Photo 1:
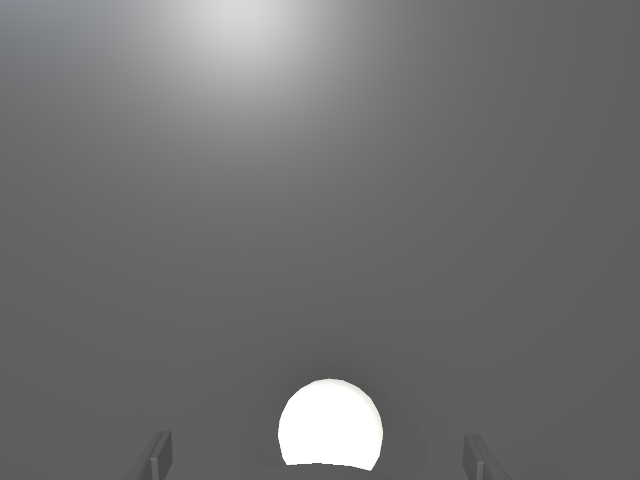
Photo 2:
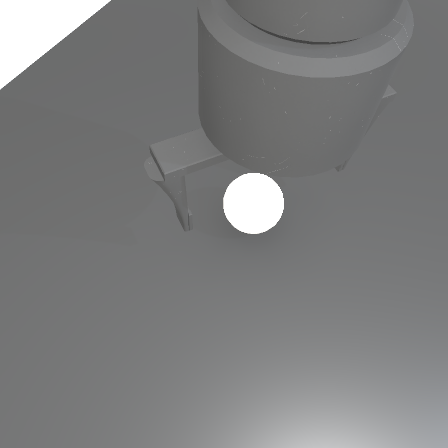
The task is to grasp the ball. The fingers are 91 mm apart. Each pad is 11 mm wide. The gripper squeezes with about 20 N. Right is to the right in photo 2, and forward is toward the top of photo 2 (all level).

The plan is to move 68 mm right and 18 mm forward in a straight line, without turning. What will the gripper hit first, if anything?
The ball
